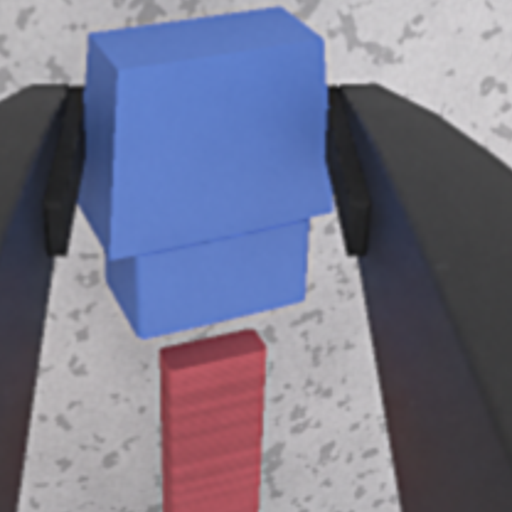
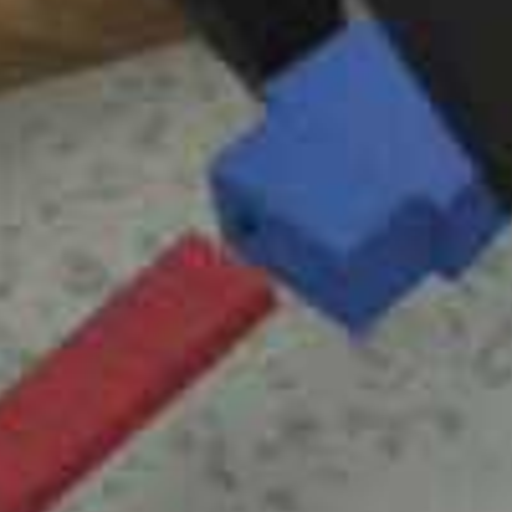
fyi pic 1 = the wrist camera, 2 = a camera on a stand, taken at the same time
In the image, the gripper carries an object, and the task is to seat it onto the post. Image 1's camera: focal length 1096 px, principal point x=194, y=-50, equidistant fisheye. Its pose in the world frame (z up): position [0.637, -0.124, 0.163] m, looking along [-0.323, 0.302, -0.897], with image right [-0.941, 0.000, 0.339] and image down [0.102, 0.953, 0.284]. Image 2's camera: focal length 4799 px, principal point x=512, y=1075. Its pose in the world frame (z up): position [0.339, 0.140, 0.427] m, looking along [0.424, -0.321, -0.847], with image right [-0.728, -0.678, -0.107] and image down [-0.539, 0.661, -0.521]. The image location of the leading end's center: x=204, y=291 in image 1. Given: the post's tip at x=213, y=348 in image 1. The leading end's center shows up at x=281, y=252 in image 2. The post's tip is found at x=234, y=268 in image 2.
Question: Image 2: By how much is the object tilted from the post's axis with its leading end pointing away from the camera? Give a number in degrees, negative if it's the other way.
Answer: 0
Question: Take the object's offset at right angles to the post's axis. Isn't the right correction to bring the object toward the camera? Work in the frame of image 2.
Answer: Yes
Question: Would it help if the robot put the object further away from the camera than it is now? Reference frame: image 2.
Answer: No
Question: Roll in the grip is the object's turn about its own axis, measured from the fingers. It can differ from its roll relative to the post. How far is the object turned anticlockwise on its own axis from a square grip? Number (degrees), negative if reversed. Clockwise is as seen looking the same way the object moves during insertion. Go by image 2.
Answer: +21
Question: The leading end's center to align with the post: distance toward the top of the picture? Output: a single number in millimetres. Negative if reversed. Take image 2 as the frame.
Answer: +1.9
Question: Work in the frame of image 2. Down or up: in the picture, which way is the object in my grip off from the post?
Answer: down
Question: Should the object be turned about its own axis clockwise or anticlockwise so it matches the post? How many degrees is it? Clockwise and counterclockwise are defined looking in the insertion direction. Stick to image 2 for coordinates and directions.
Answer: clockwise, 1 degree
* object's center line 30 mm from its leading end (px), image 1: x=205, y=46
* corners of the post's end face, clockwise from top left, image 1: x=157, y=348, x=253, y=327, x=268, y=349, x=170, y=371
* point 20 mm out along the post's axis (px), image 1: x=214, y=198
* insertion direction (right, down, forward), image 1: [0.00, 0.95, 0.30]
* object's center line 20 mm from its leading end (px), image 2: x=419, y=132
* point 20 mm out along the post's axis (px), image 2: x=374, y=146
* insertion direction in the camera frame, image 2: [-0.68, 0.66, -0.32]
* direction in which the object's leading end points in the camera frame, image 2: [-0.68, 0.66, -0.32]
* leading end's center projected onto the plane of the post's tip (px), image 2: x=240, y=289
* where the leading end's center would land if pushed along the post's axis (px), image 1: x=204, y=333
